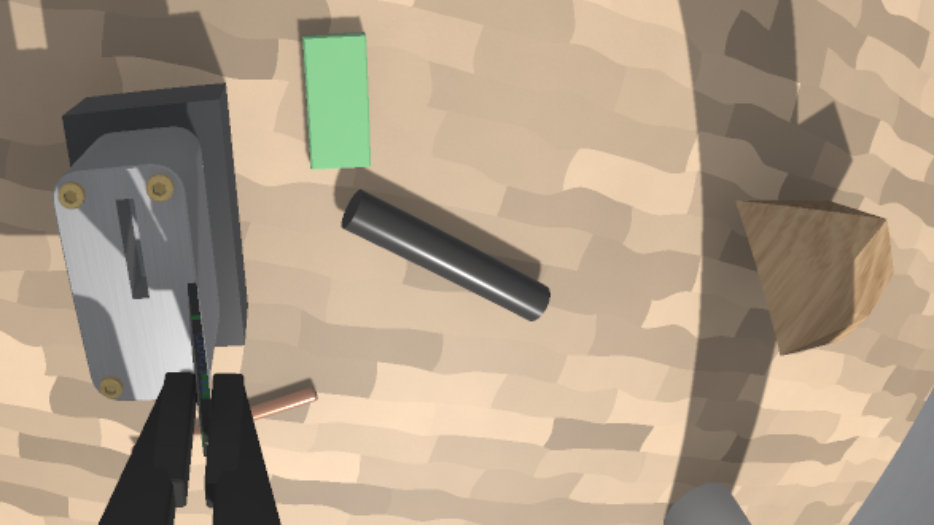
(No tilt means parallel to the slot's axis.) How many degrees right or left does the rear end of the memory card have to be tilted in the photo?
15.3° left.
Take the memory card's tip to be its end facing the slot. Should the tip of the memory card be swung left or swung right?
It should be swung right.
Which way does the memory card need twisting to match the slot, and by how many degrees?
Counterclockwise, 5.2°
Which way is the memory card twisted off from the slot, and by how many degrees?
Clockwise, 5.2°
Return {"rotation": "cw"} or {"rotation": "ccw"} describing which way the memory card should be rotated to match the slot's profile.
{"rotation": "ccw"}
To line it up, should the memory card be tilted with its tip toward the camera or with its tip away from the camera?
Tilt it 13.9° with its tip away from the camera.
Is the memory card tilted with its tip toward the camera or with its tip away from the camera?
It's tilted 13.9° with its tip toward the camera.
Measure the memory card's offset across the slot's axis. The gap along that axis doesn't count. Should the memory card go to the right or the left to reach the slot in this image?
The left
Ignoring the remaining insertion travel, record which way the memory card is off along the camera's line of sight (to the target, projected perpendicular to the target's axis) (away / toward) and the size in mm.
Away, 10 mm
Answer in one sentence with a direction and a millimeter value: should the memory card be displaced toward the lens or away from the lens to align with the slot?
It should be displaced 10 mm toward the lens.
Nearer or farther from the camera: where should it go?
nearer
